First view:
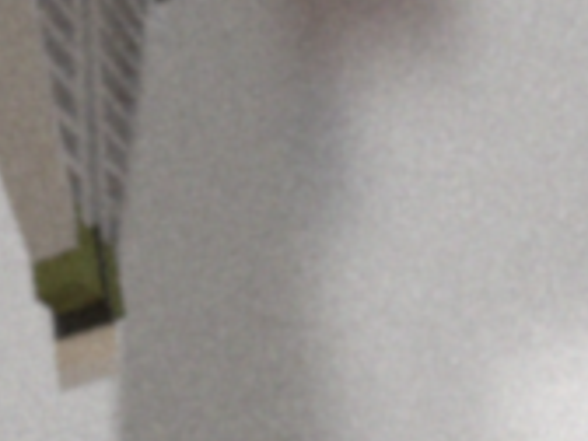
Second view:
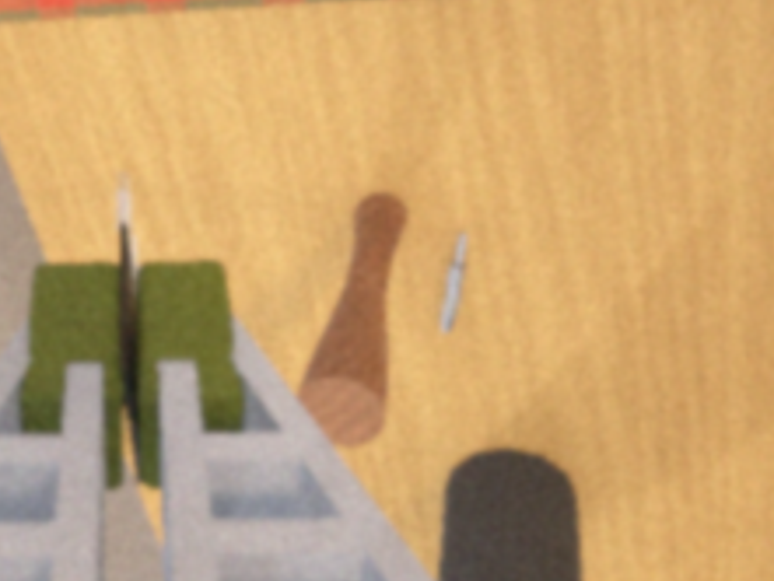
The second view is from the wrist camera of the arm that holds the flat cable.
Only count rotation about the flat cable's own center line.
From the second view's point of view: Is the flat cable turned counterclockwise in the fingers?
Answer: Yes

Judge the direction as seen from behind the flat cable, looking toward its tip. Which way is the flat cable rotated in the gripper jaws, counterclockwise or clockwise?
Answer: Counterclockwise

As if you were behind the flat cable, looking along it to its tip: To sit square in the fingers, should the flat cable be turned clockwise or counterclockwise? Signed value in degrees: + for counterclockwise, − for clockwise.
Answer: -5.5

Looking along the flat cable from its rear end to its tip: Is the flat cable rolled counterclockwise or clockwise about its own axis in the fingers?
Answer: Counterclockwise
